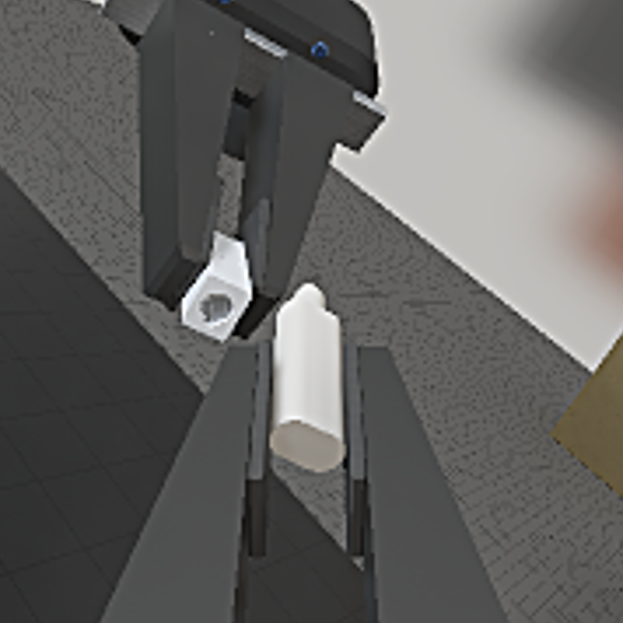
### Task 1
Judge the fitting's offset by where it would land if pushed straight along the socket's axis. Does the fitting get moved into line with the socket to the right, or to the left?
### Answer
left
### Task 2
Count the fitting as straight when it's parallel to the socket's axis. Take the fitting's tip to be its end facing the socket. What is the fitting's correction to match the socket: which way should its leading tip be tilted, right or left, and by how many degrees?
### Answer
Left, 10 degrees
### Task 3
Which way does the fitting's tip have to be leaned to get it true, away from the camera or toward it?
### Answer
Away
